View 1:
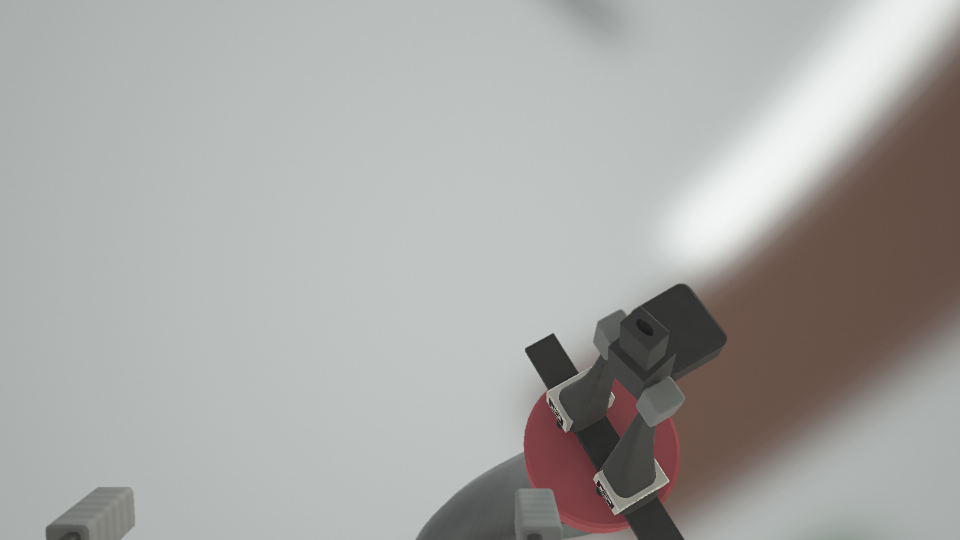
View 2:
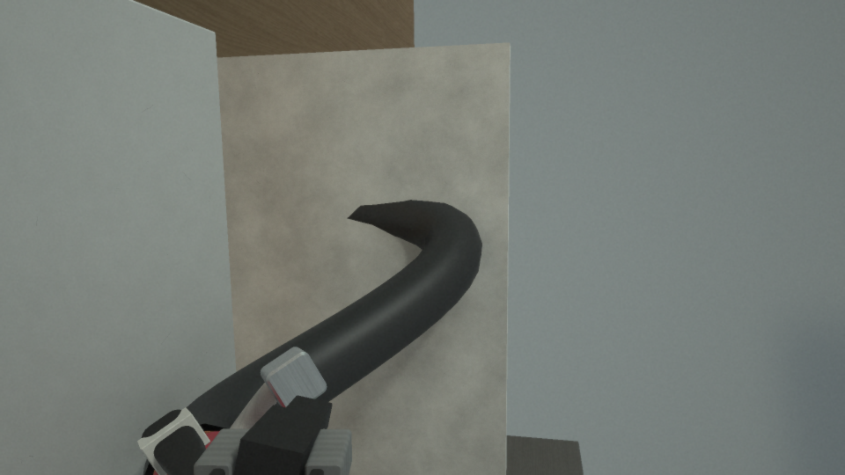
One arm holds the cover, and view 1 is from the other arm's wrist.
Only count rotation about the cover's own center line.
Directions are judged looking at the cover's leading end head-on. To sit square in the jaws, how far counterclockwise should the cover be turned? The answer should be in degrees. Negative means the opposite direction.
-11
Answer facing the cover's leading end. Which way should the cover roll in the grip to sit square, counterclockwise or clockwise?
clockwise
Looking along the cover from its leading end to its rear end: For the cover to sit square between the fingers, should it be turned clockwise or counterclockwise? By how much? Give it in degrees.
clockwise, 11°
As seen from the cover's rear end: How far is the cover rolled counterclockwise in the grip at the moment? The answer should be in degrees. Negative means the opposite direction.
-11
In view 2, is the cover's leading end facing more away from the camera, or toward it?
away
